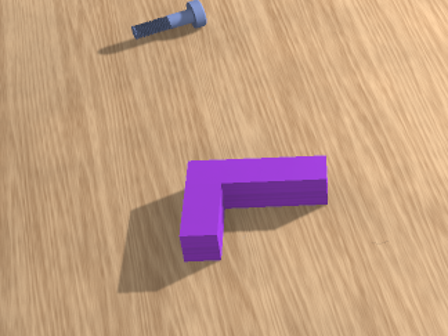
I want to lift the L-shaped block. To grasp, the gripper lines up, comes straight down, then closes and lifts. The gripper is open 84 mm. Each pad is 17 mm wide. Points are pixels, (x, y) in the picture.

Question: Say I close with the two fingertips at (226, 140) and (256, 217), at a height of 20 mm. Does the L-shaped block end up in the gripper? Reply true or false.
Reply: true
